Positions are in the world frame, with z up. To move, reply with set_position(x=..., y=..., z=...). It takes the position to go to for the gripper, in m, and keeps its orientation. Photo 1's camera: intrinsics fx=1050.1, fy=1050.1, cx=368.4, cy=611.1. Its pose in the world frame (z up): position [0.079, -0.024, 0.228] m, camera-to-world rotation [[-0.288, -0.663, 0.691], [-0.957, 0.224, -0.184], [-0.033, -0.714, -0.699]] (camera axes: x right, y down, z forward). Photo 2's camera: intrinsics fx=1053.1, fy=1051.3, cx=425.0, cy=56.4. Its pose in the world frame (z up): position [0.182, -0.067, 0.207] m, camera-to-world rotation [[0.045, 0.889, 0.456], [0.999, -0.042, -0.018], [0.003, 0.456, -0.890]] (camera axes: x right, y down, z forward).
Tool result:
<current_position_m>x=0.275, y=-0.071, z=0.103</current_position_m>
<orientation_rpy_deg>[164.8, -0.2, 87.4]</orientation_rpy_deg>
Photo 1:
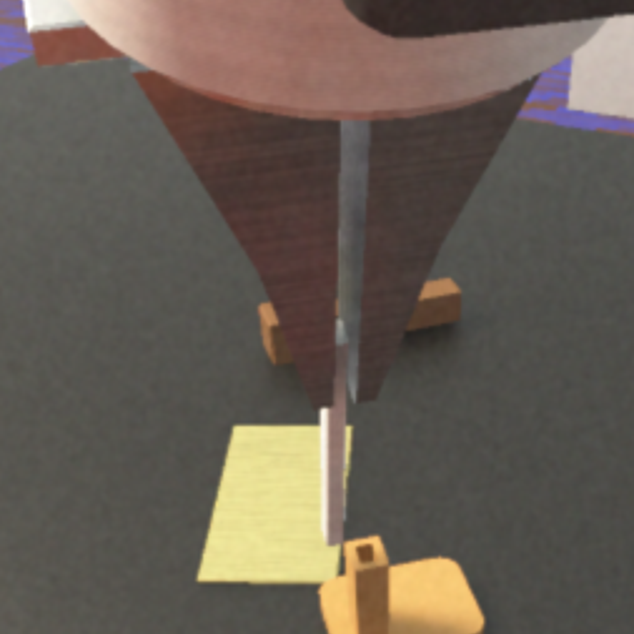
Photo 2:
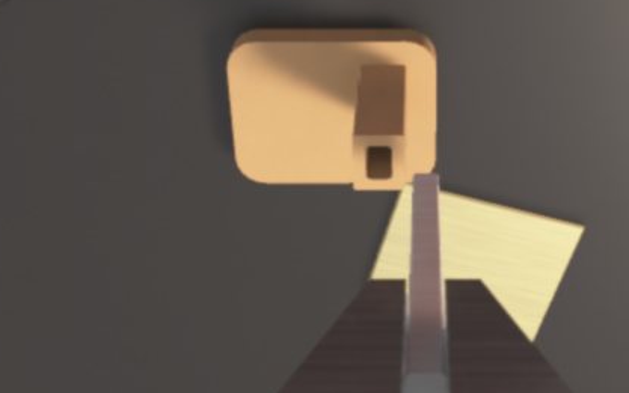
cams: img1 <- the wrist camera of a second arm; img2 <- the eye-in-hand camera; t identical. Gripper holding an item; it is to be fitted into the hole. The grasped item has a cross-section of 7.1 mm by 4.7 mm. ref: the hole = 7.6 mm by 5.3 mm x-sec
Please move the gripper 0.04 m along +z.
set_position(x=0.275, y=-0.071, z=0.143)
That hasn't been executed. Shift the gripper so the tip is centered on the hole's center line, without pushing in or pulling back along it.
set_position(x=0.273, y=-0.080, z=0.103)
